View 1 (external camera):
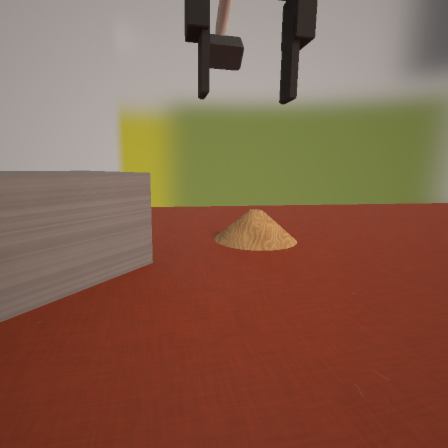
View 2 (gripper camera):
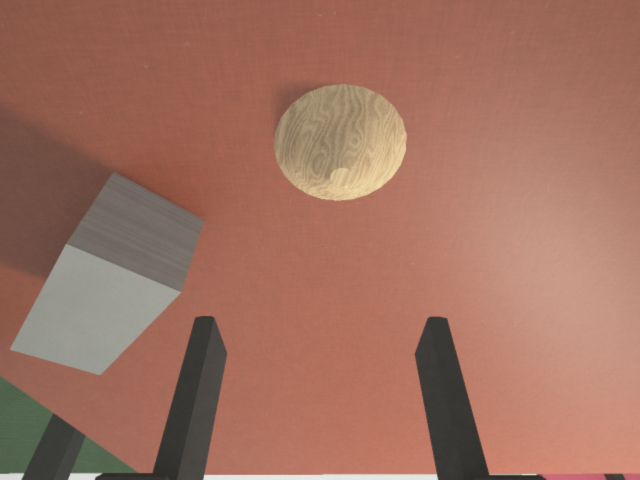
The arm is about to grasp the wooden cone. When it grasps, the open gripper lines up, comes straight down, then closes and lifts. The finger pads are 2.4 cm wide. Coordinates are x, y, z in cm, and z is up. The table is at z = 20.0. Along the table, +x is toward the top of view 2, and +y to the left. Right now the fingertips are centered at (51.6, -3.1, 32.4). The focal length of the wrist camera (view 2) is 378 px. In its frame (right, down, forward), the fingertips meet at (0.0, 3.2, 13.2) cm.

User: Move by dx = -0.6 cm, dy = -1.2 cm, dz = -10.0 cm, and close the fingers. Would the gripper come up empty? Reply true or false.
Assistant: true

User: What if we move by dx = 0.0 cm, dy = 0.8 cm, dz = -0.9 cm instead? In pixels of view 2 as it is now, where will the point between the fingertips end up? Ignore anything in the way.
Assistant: (299, 309)

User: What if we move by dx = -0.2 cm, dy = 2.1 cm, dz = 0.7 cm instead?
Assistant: (258, 355)

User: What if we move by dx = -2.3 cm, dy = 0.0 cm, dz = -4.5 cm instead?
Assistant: (321, 275)

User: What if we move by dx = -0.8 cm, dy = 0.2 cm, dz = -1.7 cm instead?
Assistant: (315, 305)
